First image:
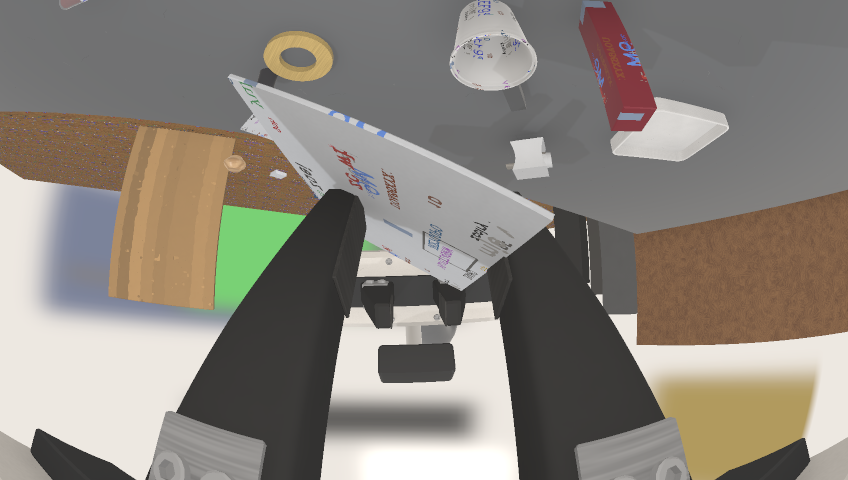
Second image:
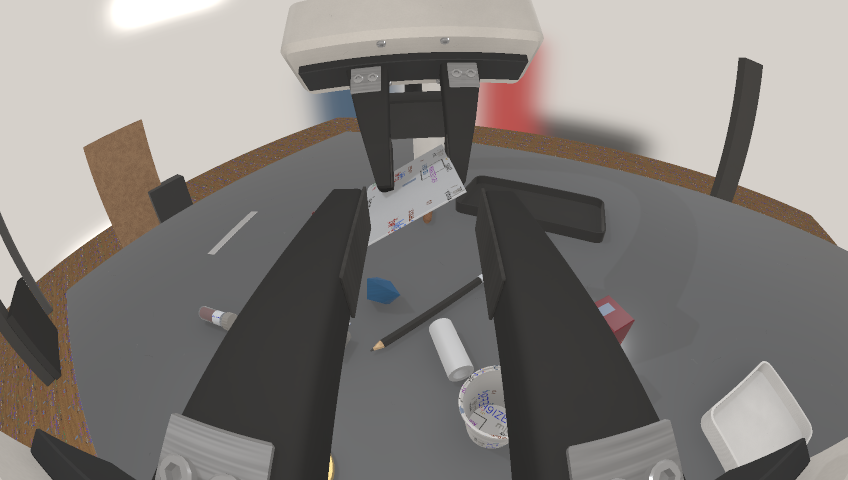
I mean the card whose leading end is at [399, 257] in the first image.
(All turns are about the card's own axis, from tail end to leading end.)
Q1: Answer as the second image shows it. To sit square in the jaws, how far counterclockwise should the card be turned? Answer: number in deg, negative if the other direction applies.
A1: -28
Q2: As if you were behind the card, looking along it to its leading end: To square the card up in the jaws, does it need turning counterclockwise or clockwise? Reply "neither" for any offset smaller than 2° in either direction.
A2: Counterclockwise
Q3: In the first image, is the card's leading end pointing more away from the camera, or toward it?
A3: Away
